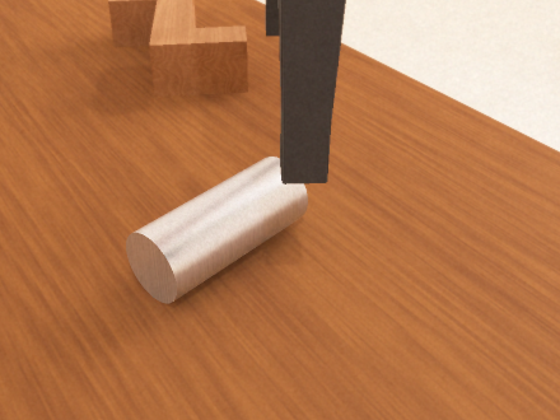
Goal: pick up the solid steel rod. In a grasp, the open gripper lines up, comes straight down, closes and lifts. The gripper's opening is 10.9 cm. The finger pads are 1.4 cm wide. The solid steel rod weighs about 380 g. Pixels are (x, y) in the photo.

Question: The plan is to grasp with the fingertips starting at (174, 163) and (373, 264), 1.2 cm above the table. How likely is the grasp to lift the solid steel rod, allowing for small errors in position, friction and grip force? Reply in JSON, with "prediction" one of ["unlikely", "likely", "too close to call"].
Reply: {"prediction": "likely"}
